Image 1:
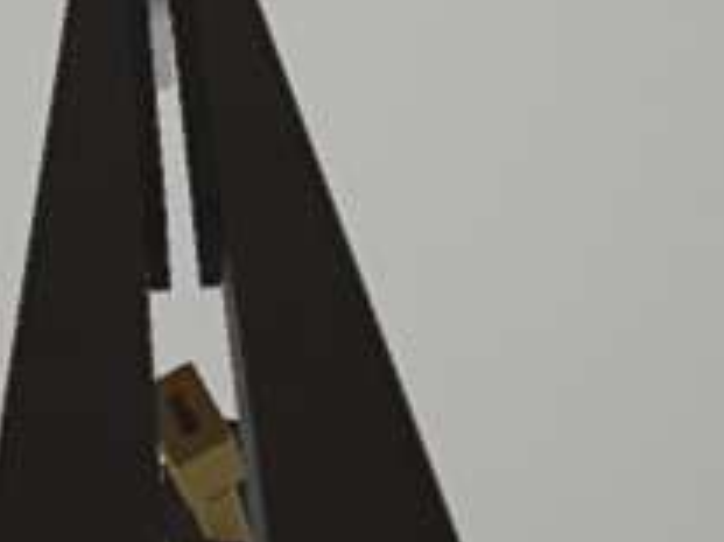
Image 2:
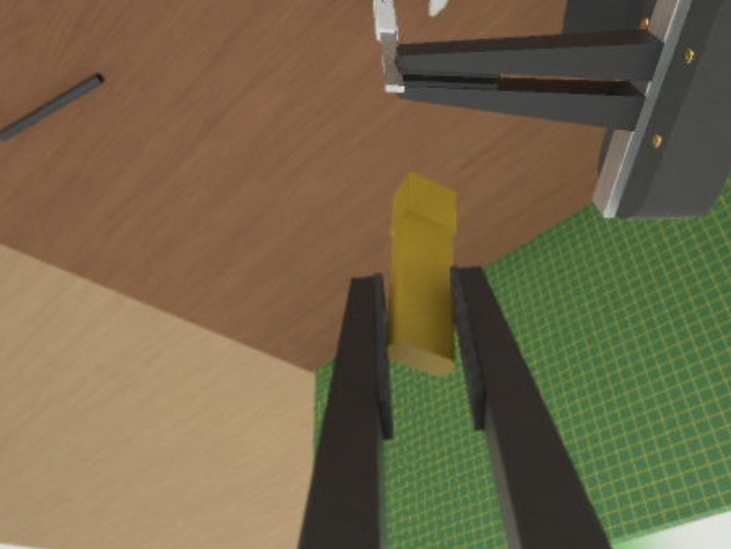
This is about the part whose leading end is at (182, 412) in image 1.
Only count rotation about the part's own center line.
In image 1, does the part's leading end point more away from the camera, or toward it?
toward

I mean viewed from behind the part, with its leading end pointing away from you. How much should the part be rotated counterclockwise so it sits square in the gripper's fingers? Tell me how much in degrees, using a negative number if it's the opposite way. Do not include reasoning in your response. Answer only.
31.7

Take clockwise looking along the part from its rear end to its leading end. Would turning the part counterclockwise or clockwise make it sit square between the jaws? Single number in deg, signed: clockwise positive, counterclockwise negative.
-31.7
